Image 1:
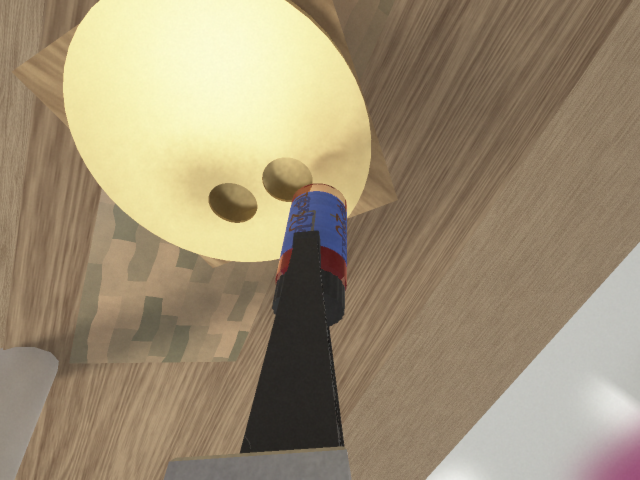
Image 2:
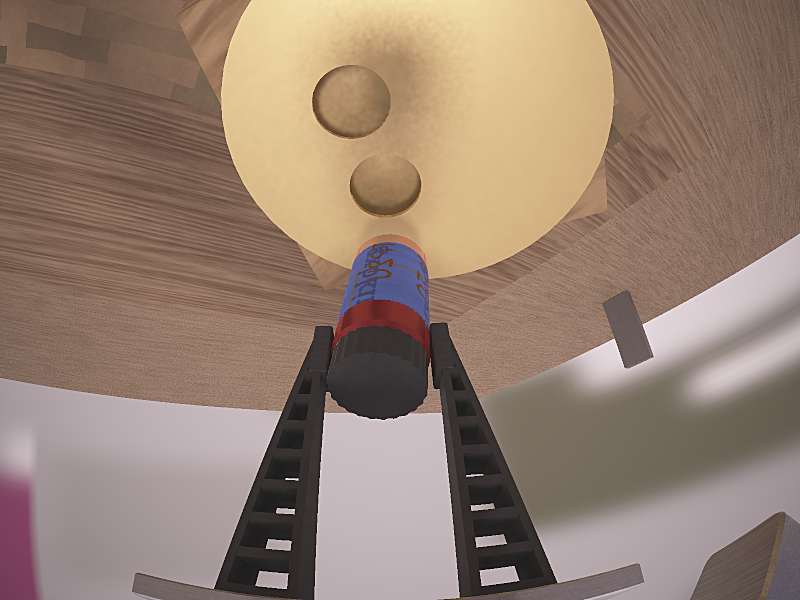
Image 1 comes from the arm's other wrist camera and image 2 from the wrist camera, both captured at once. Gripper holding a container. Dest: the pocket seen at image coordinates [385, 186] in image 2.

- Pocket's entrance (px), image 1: (287, 180)
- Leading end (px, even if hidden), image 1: (319, 204)
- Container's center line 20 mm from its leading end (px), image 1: (317, 226)
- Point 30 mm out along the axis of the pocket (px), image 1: (284, 204)
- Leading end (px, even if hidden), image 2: (390, 265)
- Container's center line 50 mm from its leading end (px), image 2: (382, 337)
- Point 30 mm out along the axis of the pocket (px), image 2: (385, 216)
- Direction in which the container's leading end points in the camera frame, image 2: [0.04, -0.59, 0.81]
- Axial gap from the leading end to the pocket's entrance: 36 mm
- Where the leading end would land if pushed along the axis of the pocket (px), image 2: (389, 224)
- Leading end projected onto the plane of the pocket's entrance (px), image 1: (318, 175)
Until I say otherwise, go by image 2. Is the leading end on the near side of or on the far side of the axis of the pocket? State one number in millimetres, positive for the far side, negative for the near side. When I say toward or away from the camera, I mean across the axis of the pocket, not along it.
22
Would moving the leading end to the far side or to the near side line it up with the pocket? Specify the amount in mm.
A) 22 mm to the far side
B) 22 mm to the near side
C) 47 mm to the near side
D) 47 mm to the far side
B
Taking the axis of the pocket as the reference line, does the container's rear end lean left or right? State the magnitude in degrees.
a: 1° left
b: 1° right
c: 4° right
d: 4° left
d
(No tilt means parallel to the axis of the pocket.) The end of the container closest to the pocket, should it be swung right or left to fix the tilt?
It should be swung left.
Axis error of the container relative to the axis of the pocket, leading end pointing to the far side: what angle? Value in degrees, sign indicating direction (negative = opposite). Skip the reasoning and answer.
5
